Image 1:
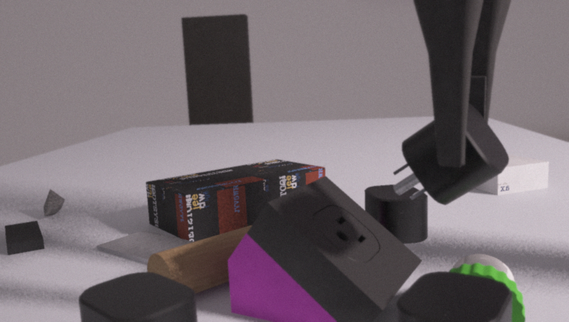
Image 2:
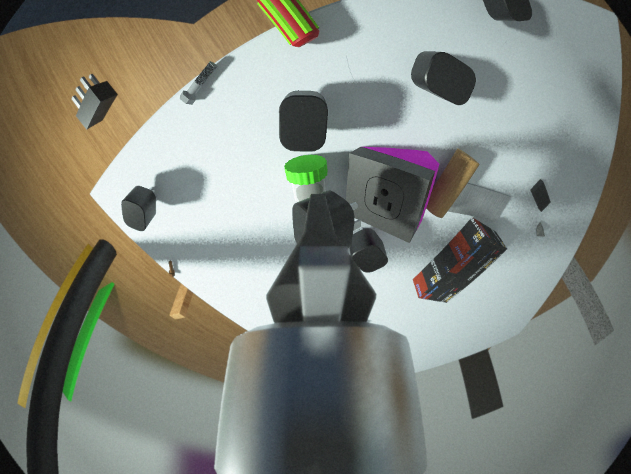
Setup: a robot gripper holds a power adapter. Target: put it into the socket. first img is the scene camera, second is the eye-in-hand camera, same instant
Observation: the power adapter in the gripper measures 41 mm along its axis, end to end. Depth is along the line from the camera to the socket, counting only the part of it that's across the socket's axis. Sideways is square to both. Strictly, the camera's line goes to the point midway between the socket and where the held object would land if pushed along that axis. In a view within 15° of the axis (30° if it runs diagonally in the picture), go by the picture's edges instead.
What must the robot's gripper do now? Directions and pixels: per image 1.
Swing the power adapter's back end 16.6° to the left and 3.0° further from the camera, pivoting on its tip. Shift the power adapter 5.8 mm to the left and 5.9 mm further from the camera. Then push it straight in.
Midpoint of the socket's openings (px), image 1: (347, 232)
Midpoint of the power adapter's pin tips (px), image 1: (400, 187)
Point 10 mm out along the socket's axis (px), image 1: (359, 217)
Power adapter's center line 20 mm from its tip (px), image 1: (439, 162)
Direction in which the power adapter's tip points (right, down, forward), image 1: [-0.68, 0.53, 0.51]
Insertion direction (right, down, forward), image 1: [-0.50, 0.75, 0.43]
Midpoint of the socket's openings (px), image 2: (383, 198)
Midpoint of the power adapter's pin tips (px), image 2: (355, 212)
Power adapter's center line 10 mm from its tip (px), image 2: (344, 217)
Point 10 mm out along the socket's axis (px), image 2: (378, 204)
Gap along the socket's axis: 36.0 mm
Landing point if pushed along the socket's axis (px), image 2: (377, 190)
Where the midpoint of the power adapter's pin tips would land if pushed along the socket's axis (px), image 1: (353, 245)
